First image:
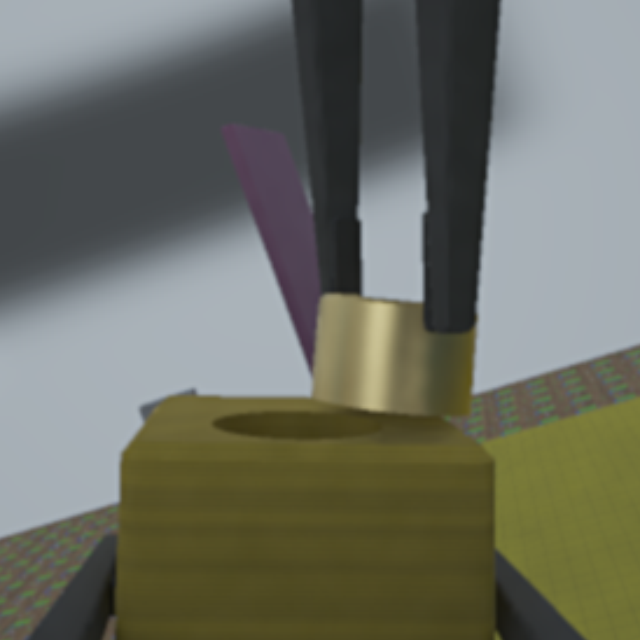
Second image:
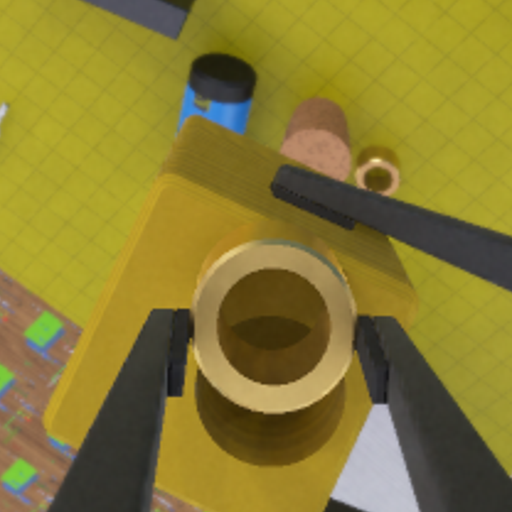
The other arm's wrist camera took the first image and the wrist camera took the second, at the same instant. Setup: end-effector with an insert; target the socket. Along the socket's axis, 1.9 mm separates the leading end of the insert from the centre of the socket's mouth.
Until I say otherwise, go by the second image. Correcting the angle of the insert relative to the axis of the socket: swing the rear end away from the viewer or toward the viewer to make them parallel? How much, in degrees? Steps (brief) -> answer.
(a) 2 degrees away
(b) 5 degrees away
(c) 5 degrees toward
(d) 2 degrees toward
If it were straight, the insert would be seen about 20° from end-on
It's seen about 15° from end-on
Its rear end leans 20 - 15 = 5° toward the viewer, so its leading end points away from the viewer
Final answer: b
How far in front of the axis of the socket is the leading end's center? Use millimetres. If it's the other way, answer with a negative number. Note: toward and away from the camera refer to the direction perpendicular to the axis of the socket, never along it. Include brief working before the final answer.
The second image: leading end at (271, 297), socket at (270, 391)
The first image: leading end at (390, 404), socket at (296, 424)
Let g be the gap along the axis, d the offset away from the second image's camera, and s the offset to the right in the second image
s ≈ 0.7 mm
In the second image it looks -12.5 mm out along the axis: 0.42 g + 0.91 d - 0.01 s = -12.5
In the first image it looks 3.0 mm out along the axis: 0.99 g - 0.08 d - 0.14 s = 3.0
Solving: g = 1.9 mm, d = -14.6 mm
Final answer: 14.6
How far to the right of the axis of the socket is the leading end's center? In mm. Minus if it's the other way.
0.7
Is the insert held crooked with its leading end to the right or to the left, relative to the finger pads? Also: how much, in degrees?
1 degree right
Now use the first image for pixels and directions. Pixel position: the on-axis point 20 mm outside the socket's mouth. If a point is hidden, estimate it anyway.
(298, 272)
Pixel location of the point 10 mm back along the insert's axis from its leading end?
(396, 332)
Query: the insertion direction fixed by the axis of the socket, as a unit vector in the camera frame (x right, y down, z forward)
[-0.02, 1.00, -0.07]
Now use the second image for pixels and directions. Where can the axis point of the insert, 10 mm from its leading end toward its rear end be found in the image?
(272, 316)
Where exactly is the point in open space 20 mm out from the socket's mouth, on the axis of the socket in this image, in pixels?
(272, 464)
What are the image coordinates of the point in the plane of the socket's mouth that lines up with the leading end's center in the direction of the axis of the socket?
(271, 292)
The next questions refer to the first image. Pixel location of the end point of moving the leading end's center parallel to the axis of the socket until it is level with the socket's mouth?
(390, 417)
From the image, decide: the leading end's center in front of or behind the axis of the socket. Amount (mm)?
7.5 mm behind
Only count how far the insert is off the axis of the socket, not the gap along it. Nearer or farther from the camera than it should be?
farther
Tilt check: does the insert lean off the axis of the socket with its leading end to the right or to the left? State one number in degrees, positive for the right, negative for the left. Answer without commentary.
-5
